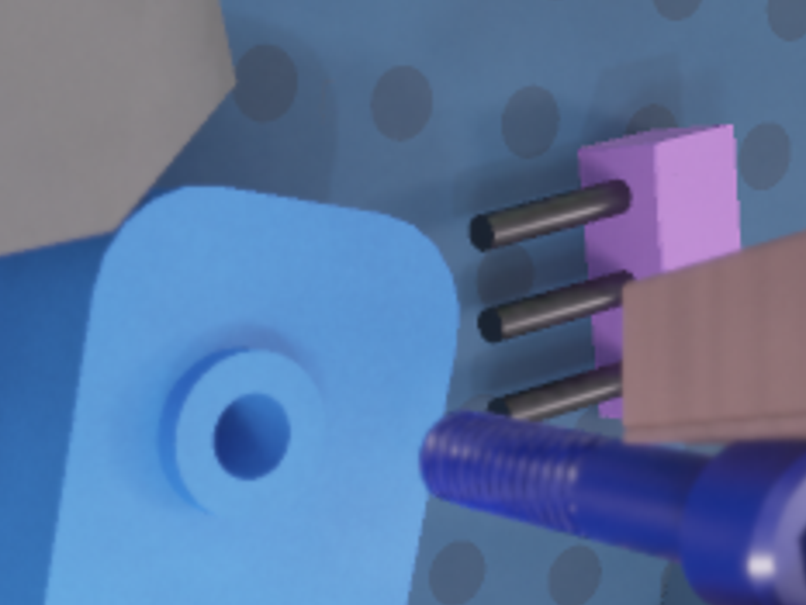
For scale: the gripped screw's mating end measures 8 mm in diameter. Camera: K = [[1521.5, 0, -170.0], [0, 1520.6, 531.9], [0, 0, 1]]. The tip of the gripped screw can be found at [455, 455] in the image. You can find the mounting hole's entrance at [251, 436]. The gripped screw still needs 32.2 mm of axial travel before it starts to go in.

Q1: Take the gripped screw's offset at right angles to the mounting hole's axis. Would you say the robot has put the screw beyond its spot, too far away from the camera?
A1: No

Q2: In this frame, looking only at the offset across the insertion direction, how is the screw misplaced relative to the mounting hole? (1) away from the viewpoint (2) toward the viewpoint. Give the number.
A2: 2

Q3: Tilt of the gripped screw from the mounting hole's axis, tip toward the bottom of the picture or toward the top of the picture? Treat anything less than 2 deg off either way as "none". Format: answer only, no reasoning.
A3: none

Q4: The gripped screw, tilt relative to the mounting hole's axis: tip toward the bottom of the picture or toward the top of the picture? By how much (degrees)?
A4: up, 1 deg

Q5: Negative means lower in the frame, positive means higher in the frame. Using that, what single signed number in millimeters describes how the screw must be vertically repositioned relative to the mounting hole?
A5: -2.3 mm

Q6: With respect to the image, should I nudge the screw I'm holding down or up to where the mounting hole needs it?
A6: down
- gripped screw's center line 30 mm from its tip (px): [772, 526]
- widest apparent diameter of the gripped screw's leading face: 93 px
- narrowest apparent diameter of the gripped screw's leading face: 73 px
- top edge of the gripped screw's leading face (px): [467, 410]
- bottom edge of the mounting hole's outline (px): [241, 479]
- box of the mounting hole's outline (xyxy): [212, 392, 290, 480]
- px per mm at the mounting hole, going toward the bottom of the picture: 9.7
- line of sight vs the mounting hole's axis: 34 deg
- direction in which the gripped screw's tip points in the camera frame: [-0.31, -0.20, 0.93]
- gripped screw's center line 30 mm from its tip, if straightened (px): [769, 519]
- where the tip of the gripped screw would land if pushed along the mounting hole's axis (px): [243, 412]
